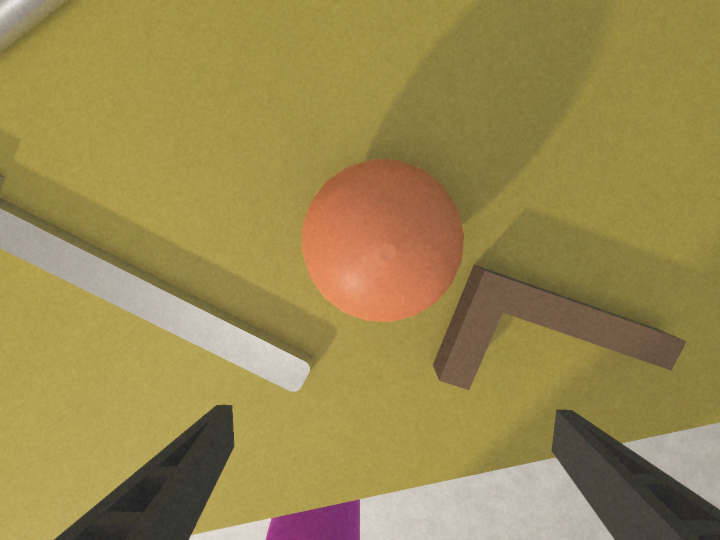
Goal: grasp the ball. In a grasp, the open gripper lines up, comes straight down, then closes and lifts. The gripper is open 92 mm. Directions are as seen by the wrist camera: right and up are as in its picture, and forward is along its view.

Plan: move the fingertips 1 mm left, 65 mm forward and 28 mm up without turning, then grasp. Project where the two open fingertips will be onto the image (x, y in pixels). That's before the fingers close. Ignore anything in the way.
(278, 307) and (480, 309)

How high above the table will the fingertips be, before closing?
41 mm

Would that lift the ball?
No.
